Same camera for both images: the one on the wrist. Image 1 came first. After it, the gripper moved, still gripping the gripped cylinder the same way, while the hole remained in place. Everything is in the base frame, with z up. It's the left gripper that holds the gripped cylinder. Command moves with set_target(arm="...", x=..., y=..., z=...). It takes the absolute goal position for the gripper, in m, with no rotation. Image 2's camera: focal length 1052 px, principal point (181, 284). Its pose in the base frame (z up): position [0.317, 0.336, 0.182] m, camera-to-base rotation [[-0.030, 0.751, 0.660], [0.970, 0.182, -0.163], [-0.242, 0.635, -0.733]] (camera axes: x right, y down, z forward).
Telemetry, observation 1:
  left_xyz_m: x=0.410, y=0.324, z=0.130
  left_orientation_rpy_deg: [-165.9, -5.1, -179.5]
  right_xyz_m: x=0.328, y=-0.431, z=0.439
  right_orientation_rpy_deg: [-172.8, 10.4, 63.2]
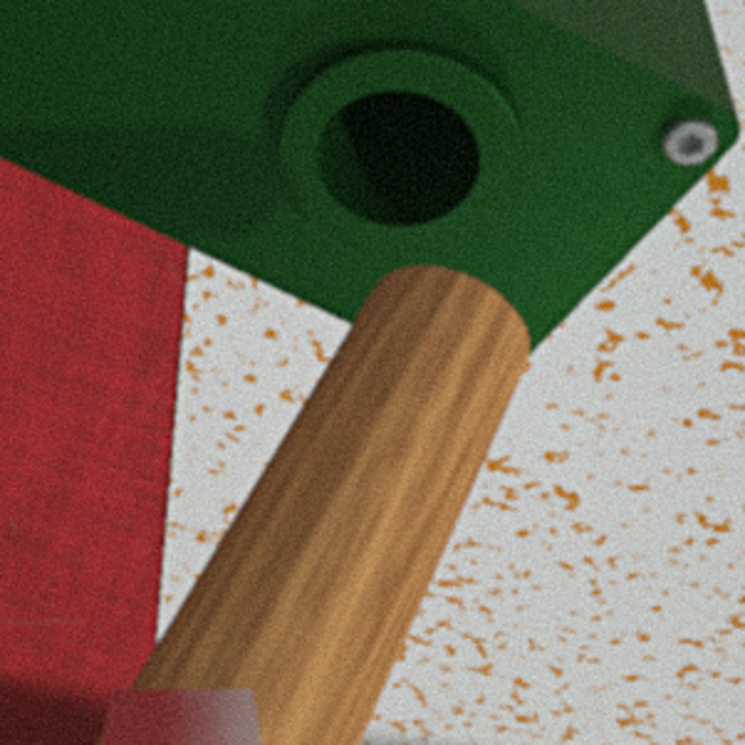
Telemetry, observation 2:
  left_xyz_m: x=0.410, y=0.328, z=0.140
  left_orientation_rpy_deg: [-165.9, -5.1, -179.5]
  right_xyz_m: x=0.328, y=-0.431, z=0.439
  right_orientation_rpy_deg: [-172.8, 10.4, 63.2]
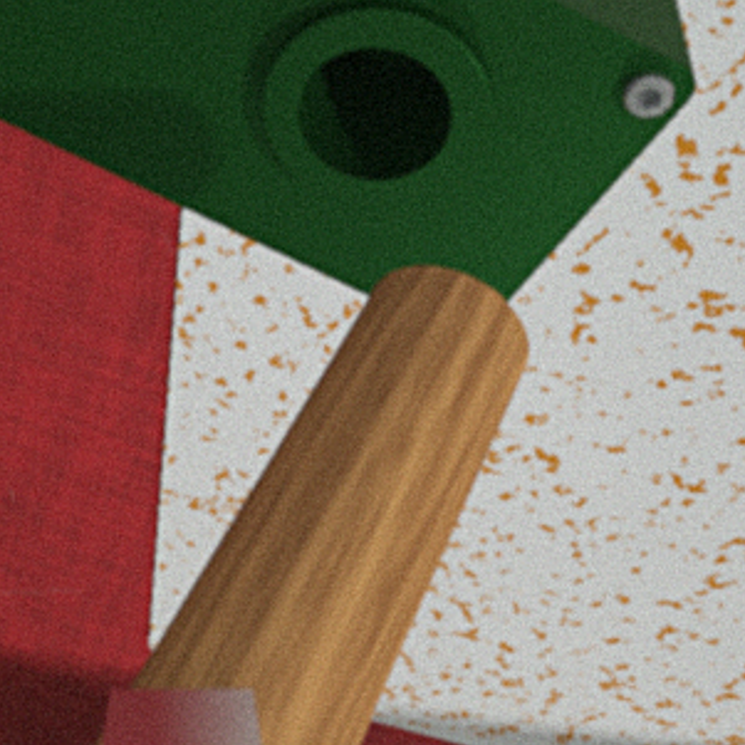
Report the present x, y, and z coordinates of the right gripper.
x=0.328, y=-0.431, z=0.439
